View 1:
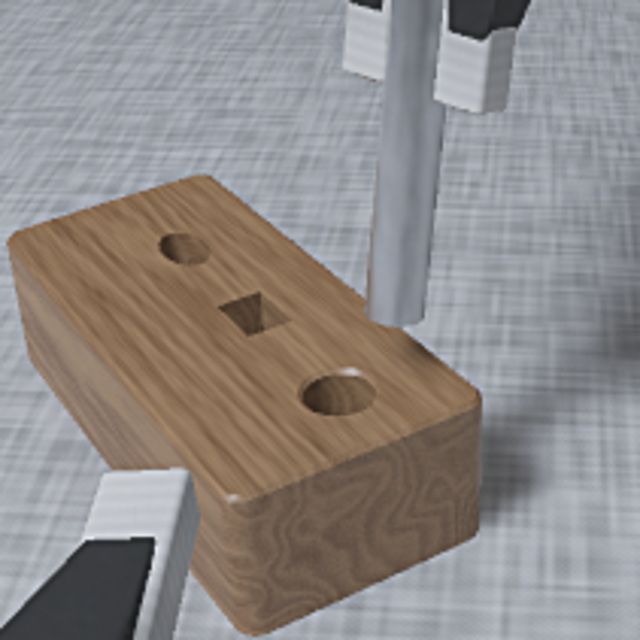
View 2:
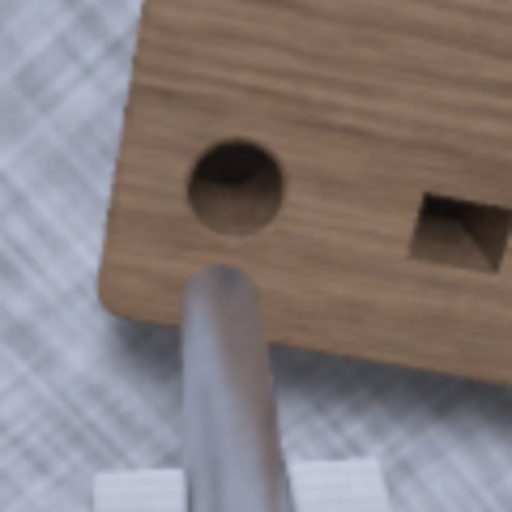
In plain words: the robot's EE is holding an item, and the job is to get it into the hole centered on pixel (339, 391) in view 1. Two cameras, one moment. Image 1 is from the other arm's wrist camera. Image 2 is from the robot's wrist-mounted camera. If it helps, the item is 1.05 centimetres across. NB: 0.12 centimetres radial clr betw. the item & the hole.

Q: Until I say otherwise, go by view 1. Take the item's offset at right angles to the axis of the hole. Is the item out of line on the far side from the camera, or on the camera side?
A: On the far side from the camera, 5.6 mm.

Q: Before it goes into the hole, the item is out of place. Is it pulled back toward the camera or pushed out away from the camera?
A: Pushed out

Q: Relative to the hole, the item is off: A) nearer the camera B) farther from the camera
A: B

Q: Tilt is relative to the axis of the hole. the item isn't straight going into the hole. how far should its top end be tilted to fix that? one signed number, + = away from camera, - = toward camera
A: -6°

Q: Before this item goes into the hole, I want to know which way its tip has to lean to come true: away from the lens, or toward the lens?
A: Away from the lens

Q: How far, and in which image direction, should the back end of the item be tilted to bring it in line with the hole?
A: 6° to the left

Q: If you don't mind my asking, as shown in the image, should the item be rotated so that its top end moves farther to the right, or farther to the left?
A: Its top end should move 6° farther to the left.

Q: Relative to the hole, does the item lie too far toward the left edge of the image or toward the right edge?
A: It lies too far toward the right edge.

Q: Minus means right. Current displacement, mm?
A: -10.1 mm
